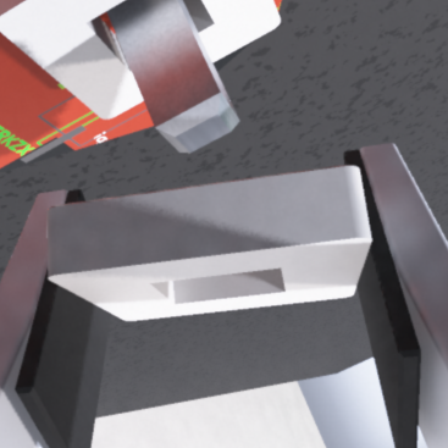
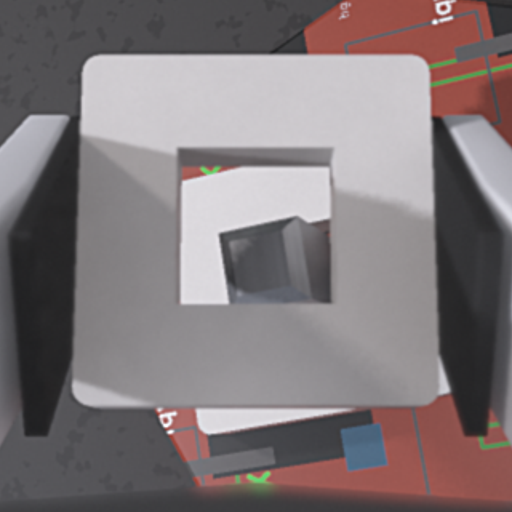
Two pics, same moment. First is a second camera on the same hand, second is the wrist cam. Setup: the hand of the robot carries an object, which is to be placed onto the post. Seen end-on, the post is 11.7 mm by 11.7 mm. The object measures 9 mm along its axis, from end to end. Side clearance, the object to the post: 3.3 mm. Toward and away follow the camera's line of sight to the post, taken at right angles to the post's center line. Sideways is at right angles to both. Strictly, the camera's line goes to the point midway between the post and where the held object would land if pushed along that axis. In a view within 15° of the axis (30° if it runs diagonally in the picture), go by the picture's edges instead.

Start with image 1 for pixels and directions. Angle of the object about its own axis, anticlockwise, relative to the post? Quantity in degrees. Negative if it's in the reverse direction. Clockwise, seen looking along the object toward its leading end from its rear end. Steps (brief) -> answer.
Across its leading end, its midline runs from [90, 244] to [350, 211]
Matched to the post, that would run from [97, 249] to [350, 204]
So it's rolled about 9° clockwise
So: -9

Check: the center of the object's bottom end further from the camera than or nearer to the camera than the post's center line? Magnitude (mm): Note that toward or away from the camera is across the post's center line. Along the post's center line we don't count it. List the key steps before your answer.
Image 1: leading end at [216, 228], post at [203, 134]
Image 2: leading end at [255, 239], post at [259, 263]
Let g be the gap along the axis, d the offset away from image 1's camera, and s the offset to the right in image 1
s ≈ -4.1 mm
In image 1 it looks 14.1 mm out along the axis: 0.89 g + 0.45 d + 0.01 s = 14.1
In image 2 it looks -2.4 mm across the axis (down is positive): -0.9 d + 0.44 s = -2.4
Solving: g = 15.6 mm, d = 0.7 mm
So: further, 0.7 mm

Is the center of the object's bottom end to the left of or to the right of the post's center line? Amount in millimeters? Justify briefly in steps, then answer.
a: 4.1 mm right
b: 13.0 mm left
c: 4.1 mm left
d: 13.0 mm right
Leading end at [216, 228], post at [203, 134]
Gap along the axis ≈ 15.4 mm
Pushed straight on, it lands at [181, 146]
Its miss has a component of 25.1 px to the left
Scale that way ≈ 6.15 px/mm
Offset = 25.1 / 6.15 = 4.1 mm
So: c

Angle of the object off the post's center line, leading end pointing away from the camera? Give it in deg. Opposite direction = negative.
-1

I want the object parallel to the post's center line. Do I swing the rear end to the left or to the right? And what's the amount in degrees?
right, 17°

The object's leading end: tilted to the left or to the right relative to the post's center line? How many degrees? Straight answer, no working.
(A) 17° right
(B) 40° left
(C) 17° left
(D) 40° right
A
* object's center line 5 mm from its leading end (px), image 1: [219, 259]
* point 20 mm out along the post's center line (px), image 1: [251, 242]
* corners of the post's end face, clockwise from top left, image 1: [174, 136], [217, 113], [230, 131], [190, 152]
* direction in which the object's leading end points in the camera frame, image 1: [-0.08, -0.95, 0.31]
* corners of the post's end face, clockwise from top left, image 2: [229, 241], [282, 230], [291, 285], [237, 296]
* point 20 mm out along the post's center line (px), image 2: [212, 241]
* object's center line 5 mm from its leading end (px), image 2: [255, 231]
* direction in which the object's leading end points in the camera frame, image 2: [0.00, 0.21, 0.98]
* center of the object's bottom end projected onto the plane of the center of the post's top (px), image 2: [288, 256]

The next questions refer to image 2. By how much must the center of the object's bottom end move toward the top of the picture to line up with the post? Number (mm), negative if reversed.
-2.5

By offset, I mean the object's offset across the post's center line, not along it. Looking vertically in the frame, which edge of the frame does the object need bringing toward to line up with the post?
The bottom edge
